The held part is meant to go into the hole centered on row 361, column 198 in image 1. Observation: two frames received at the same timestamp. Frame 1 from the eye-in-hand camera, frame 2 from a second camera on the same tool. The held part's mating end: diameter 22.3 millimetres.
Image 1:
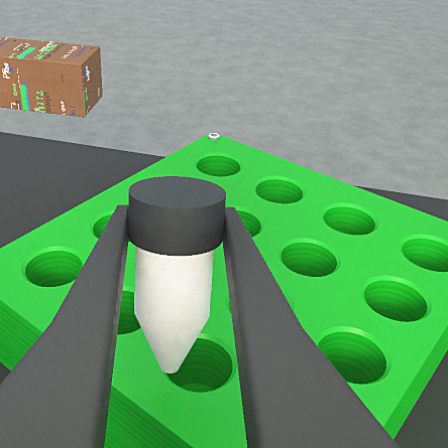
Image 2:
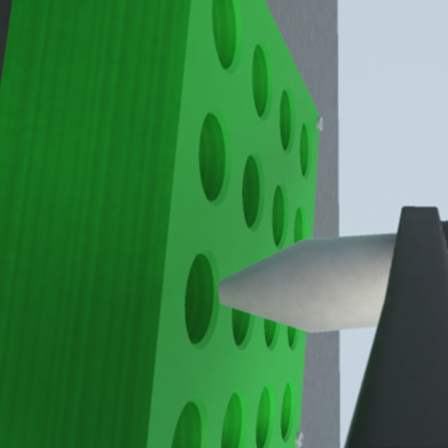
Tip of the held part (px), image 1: (169, 367)
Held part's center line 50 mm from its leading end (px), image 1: (176, 218)
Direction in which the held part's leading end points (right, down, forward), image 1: [-0.03, 0.94, 0.35]
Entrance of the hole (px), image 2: (203, 298)
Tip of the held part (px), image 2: (220, 292)
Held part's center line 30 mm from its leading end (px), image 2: (348, 282)
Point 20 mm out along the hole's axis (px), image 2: (281, 302)
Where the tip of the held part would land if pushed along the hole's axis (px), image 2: (183, 290)
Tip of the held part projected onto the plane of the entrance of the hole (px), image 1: (169, 386)
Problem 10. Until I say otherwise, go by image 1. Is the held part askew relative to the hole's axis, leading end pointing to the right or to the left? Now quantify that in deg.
0°
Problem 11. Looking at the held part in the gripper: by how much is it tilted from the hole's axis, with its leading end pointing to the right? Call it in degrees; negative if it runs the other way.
0
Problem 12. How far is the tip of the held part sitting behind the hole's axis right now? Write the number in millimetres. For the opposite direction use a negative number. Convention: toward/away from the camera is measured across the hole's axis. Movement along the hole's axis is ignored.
-10.9
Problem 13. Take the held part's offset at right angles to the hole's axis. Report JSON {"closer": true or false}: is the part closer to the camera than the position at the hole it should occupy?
{"closer": true}
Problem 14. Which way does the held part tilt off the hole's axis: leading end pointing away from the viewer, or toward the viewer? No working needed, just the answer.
Toward
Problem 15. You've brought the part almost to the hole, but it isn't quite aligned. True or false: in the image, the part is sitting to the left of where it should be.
True
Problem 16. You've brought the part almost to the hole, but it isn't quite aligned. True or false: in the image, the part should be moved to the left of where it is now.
False
